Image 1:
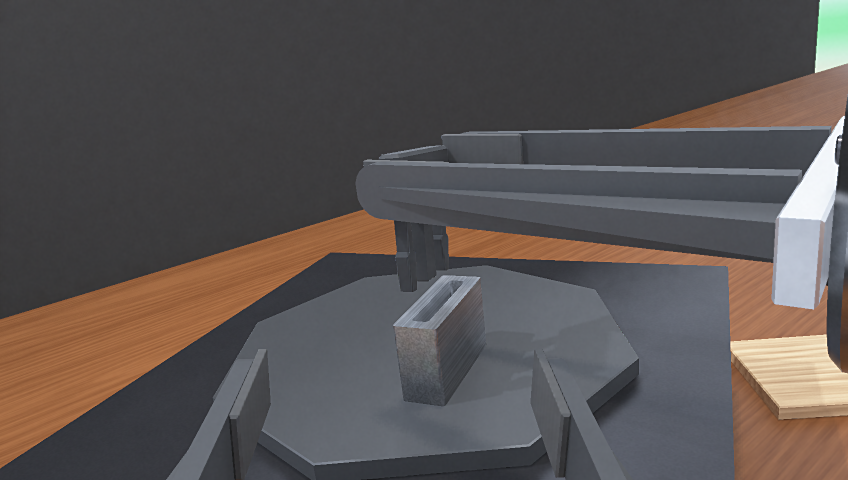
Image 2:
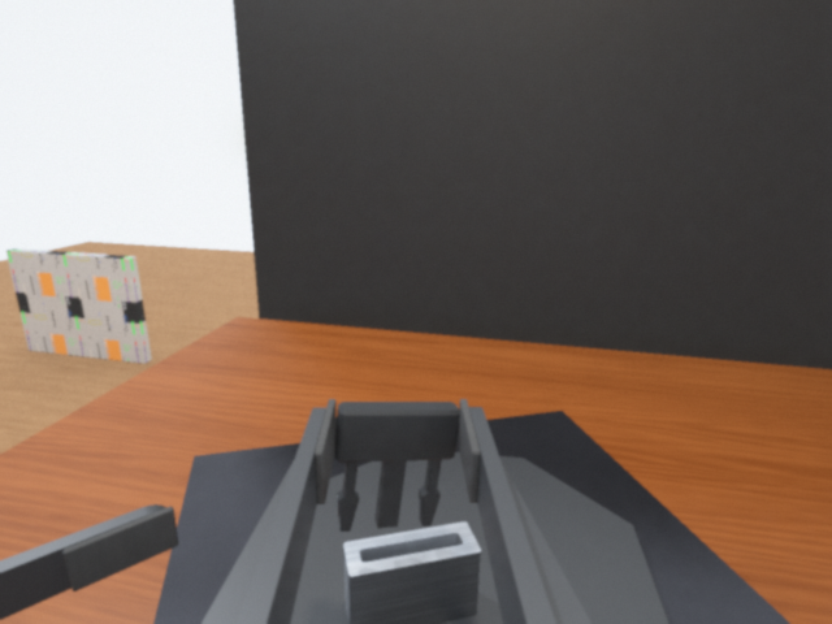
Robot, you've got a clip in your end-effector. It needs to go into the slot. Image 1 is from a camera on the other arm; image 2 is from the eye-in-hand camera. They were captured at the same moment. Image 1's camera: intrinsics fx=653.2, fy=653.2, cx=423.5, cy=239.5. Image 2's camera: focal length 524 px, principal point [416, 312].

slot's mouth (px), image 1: [439, 299]
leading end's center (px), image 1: [426, 279]
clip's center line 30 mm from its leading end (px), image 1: [417, 176]
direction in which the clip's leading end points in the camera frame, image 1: [0.09, 0.98, 0.18]
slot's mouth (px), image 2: [411, 547]
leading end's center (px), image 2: [385, 524]
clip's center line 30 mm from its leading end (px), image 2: [398, 430]
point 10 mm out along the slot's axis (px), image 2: [412, 519]
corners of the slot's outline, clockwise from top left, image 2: [358, 549], [458, 532], [464, 544], [361, 563]
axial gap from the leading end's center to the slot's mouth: 0.010 m
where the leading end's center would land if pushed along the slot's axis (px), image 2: [386, 551]
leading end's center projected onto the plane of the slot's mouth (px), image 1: [429, 310]

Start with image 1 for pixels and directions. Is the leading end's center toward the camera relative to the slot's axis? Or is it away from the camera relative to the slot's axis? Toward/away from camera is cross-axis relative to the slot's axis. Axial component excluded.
toward

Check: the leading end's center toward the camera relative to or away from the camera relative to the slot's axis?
toward

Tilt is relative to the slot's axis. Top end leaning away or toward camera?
away

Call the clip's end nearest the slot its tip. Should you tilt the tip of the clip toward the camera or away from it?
away

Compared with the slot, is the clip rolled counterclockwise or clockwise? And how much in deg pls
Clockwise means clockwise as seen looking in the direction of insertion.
0°

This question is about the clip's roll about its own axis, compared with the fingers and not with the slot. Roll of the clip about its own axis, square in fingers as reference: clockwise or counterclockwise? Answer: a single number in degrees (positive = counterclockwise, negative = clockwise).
13

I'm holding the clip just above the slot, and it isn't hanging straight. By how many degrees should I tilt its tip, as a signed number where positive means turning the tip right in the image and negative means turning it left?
2°

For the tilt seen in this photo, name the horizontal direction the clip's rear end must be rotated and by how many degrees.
Left, 2°

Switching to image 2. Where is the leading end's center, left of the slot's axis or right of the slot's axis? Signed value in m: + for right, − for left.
-0.008

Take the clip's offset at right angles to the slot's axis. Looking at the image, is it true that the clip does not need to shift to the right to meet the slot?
No

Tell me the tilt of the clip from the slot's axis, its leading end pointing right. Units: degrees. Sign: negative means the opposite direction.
-7

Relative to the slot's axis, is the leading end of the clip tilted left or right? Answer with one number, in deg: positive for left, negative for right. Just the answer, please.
7
